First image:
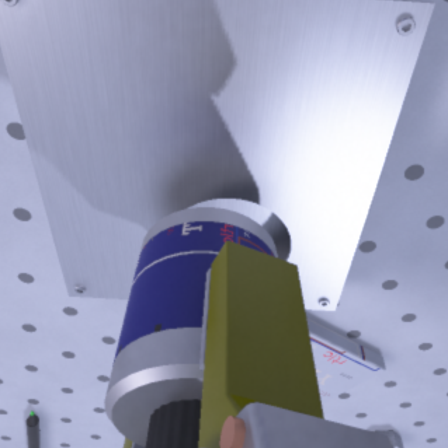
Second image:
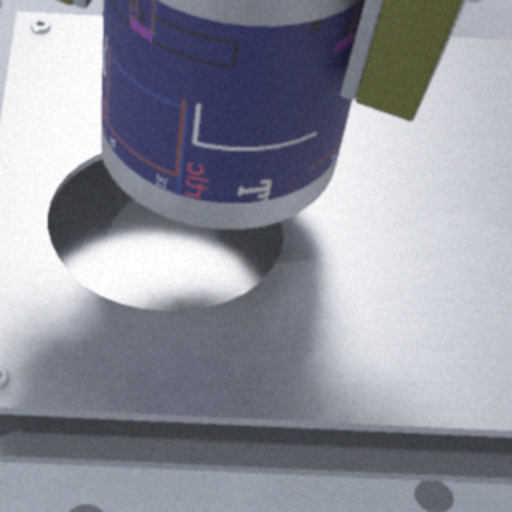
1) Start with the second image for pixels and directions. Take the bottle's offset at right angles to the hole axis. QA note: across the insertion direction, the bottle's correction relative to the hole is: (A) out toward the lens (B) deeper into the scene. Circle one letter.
A
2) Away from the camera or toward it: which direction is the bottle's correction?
Toward the camera.
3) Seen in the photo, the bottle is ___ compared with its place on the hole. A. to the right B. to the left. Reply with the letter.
A
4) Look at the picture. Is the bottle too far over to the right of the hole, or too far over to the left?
right
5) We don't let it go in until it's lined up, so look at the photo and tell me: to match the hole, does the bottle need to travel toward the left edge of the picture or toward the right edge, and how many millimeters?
Toward the left edge, 8 mm
